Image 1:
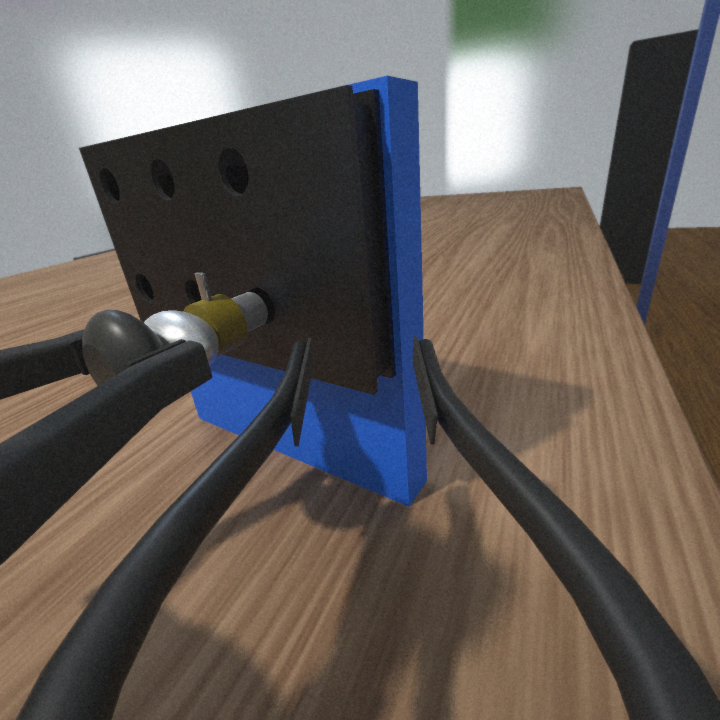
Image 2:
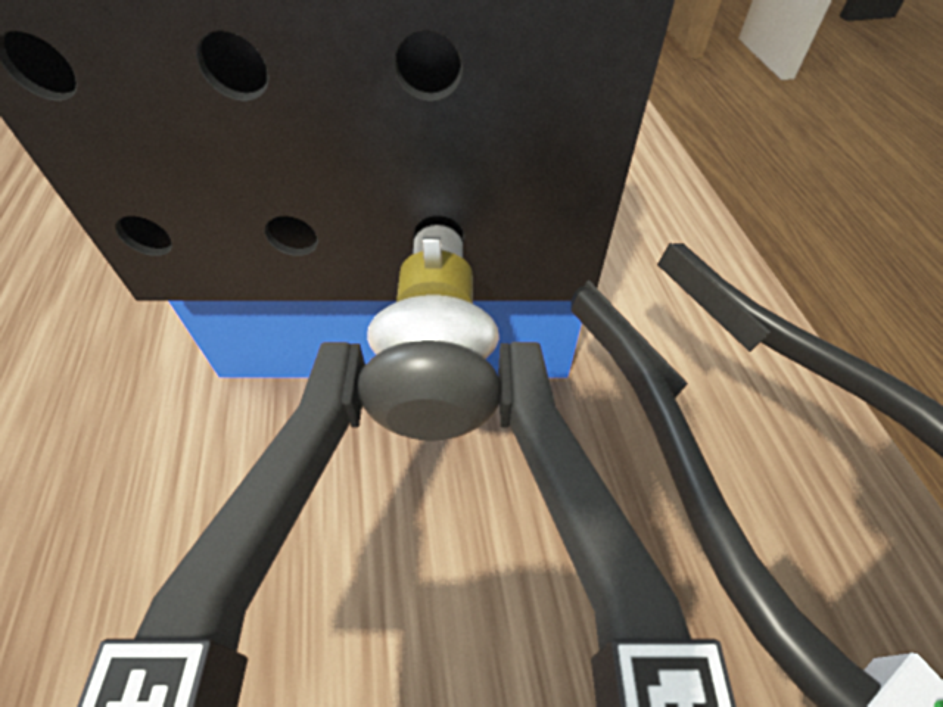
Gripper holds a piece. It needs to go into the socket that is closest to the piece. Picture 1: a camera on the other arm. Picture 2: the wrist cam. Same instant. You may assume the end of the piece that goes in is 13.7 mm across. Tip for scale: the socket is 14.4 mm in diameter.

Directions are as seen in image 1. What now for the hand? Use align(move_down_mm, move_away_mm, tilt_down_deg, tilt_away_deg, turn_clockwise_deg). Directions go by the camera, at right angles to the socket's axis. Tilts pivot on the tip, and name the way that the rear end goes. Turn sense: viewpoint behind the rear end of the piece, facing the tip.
align(-0.1, -0.1, 0, 0, 0)
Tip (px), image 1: (255, 308)
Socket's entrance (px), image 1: (261, 306)
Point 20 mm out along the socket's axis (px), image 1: (220, 323)
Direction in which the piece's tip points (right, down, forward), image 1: [0.55, -0.41, 0.72]
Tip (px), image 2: (438, 243)
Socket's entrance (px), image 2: (438, 236)
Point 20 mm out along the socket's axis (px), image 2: (436, 286)
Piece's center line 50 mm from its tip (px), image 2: (430, 390)
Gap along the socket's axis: 3 mm
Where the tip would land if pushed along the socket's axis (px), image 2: (438, 236)
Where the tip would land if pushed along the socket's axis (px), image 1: (261, 306)
